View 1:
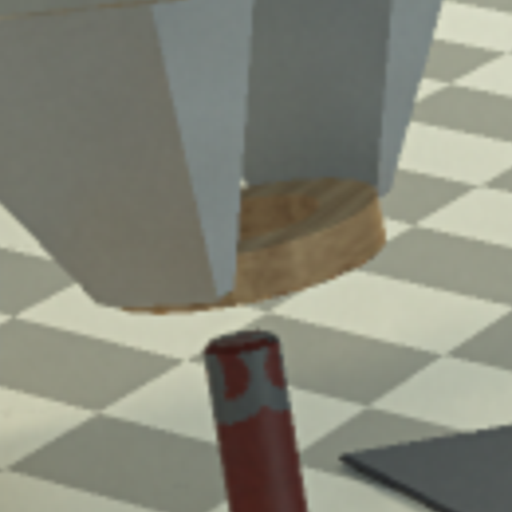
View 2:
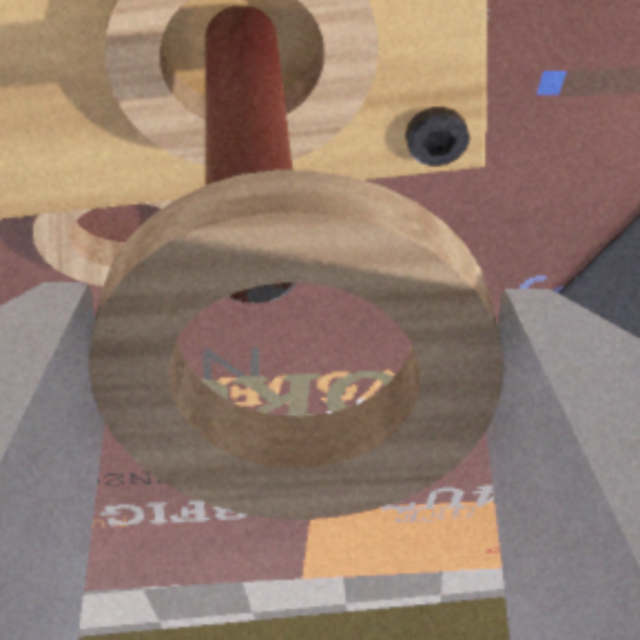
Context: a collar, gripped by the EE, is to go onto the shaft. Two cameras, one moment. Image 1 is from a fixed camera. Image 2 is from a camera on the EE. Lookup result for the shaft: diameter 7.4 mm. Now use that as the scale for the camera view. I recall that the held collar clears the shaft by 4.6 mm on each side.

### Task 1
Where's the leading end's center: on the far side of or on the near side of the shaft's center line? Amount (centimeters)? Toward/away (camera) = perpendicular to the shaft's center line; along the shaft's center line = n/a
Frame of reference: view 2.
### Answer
far side, 0.03 cm

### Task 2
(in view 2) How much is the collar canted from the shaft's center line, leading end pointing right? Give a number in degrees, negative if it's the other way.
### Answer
4.1

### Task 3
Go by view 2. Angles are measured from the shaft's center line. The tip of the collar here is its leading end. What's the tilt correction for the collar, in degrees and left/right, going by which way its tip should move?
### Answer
4.1° left
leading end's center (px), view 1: (244, 269)
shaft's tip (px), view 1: (239, 337)
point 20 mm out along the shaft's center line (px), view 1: (206, 133)
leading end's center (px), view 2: (293, 330)
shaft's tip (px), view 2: (255, 272)
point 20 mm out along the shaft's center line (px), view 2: (268, 493)
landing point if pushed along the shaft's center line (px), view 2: (288, 273)
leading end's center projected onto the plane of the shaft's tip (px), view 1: (254, 331)

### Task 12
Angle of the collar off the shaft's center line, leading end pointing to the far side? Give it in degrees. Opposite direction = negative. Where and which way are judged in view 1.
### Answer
2.9
